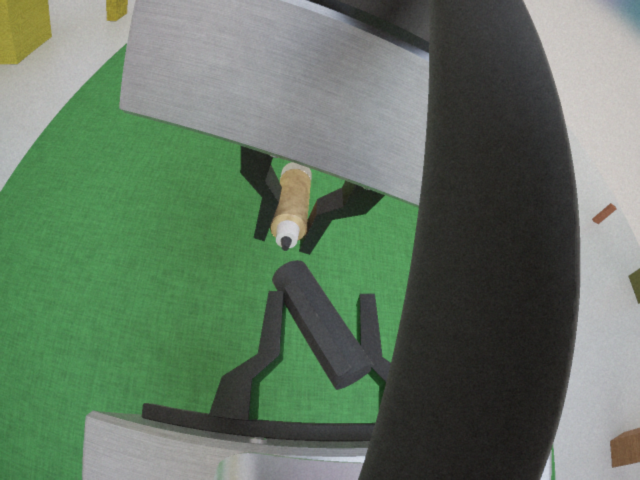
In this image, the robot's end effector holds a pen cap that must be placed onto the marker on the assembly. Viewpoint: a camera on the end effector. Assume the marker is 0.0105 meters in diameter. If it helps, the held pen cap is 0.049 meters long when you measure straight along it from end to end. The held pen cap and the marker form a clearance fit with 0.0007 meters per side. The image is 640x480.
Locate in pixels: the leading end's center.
[289, 273]

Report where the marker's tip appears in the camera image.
[285, 248]

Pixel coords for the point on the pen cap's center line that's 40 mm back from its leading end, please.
[340, 356]

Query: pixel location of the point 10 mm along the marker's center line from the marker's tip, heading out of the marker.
[282, 265]

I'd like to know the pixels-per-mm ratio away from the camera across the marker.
1.7

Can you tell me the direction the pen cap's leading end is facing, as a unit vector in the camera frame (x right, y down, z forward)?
[-0.49, -0.66, 0.58]

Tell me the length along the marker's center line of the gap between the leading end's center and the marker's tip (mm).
14 mm

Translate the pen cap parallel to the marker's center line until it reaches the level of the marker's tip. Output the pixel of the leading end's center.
[292, 248]

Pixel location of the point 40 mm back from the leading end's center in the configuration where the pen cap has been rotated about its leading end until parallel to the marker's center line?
[278, 364]

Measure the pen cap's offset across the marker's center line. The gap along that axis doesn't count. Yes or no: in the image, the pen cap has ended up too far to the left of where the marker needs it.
No

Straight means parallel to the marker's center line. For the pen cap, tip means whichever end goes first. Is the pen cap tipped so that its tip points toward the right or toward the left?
Its tip points toward the left.

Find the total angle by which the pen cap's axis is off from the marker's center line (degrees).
31°
